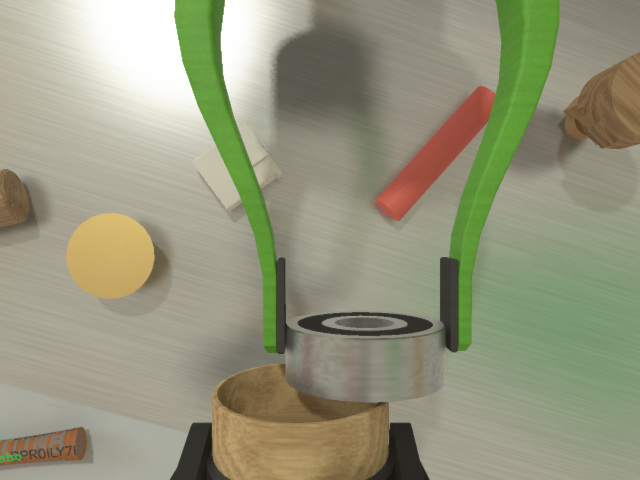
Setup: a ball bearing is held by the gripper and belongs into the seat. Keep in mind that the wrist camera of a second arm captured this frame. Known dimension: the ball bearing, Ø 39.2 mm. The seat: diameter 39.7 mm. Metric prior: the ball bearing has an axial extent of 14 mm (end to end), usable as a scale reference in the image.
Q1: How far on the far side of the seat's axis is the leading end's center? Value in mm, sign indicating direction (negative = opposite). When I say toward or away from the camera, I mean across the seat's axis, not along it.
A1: +4.7

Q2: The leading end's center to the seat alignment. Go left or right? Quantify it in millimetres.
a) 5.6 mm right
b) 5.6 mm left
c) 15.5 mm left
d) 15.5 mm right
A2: c

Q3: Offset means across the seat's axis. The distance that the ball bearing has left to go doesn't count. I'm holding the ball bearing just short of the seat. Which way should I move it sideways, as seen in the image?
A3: Left.

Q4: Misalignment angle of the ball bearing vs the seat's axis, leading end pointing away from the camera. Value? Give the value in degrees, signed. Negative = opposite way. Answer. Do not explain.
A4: -3

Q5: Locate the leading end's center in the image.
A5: (364, 377)

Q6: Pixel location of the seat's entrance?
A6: (300, 388)

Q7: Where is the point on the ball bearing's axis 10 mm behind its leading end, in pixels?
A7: (364, 336)

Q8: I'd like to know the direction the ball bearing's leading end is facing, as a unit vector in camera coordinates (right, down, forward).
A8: [0.00, 1.00, 0.02]

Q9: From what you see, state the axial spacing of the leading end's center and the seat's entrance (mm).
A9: 1.3 mm

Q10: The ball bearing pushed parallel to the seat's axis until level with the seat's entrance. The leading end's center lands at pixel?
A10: (364, 382)
